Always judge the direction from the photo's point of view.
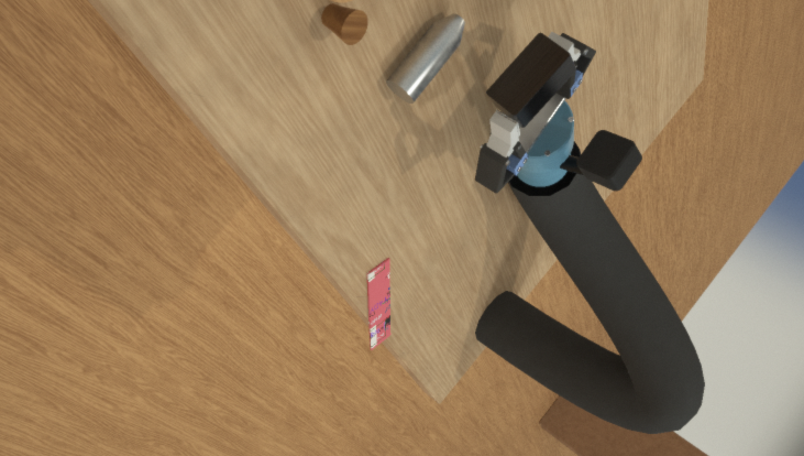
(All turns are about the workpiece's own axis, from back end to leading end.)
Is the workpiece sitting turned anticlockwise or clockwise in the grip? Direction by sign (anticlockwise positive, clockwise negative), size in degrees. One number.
-10

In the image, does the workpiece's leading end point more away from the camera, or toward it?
Toward
